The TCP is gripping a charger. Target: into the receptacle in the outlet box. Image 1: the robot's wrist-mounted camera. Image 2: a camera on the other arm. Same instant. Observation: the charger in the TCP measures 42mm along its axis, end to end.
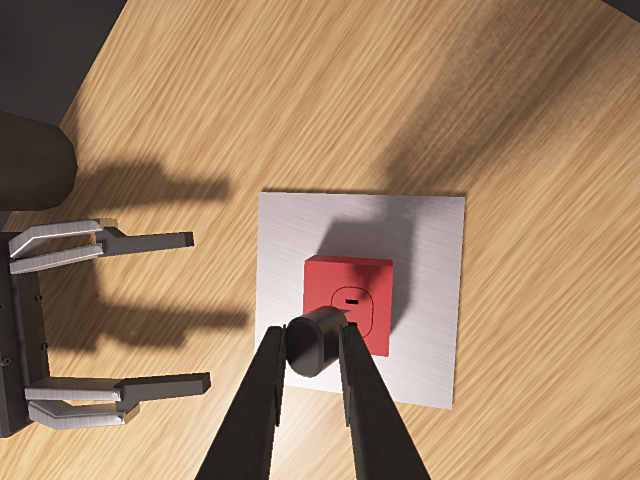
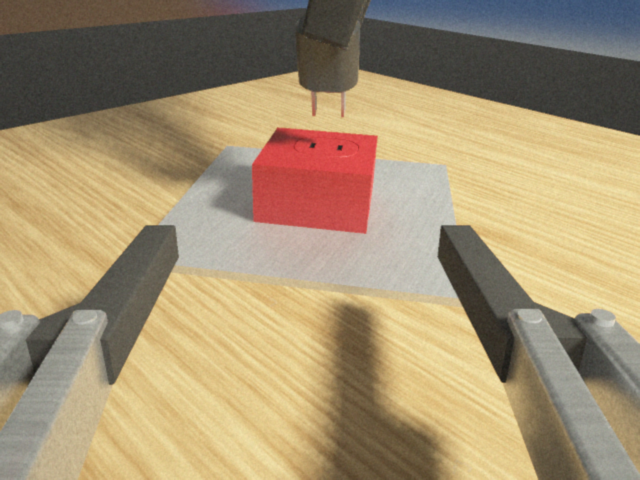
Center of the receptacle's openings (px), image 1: (351, 312)
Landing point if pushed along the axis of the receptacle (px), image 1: (348, 313)
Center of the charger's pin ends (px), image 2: (328, 113)
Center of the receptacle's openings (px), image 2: (326, 146)
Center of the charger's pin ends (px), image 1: (345, 322)
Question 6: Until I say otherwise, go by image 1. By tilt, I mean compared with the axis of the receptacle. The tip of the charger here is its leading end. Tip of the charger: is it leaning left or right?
Right.
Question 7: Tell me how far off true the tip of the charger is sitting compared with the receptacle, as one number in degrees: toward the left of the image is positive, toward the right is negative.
-17.6°
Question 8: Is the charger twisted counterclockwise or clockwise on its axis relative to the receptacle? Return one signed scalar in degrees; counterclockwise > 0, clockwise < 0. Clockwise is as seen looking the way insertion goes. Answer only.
2.0
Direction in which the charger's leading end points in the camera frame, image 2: [0.03, 0.67, 0.74]
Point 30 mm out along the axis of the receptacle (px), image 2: (329, 81)
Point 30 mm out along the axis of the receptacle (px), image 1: (344, 330)
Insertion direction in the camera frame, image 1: [0.22, -0.05, 0.97]
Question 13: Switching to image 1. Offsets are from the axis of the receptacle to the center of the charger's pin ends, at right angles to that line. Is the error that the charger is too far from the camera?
Yes
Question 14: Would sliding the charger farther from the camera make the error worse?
Yes
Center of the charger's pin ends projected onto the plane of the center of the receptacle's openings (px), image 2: (327, 147)
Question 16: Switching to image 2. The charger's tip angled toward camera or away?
away
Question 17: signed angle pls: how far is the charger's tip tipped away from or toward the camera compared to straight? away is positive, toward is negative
+18.0°
